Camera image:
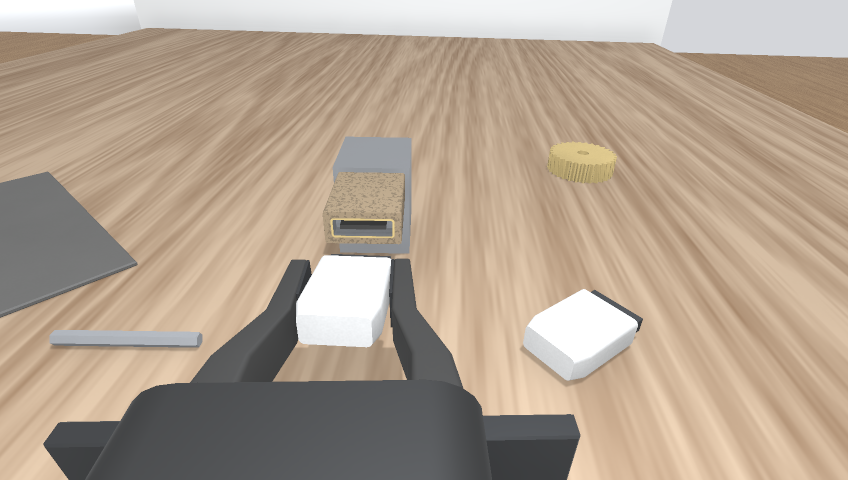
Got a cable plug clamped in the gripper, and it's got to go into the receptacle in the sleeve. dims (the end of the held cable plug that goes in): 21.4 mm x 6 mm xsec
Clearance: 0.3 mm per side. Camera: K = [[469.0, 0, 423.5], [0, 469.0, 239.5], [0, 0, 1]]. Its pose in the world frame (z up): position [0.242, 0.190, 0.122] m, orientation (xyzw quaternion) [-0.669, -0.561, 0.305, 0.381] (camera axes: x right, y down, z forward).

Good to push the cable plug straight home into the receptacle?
Not yet. Swing the cable plug's back end 5° right and 4° away from the camera, pivoting on its tip. Shift the cable plug 2 mm left and 6 mm toward the camera. Then slide it straight in.

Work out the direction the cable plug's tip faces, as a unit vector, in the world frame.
[-0.96, 0.25, -0.09]

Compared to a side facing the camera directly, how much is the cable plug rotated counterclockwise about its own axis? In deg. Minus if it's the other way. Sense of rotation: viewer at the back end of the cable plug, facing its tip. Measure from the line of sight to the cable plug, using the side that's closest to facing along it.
22

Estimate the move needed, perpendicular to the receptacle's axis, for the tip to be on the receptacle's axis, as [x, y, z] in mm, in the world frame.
[-0.1, -0.6, 6.4]

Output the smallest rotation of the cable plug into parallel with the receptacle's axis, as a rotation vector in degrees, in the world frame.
[1, 5, 4]
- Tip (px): (361, 262)
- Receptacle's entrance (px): (362, 228)
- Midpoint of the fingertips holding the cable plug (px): (352, 276)
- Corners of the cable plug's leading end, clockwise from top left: (331, 253), (391, 255), (391, 270), (332, 268)
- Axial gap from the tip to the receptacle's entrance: 13 mm
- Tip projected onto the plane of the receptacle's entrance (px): (365, 243)
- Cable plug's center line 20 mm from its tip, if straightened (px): (354, 297)
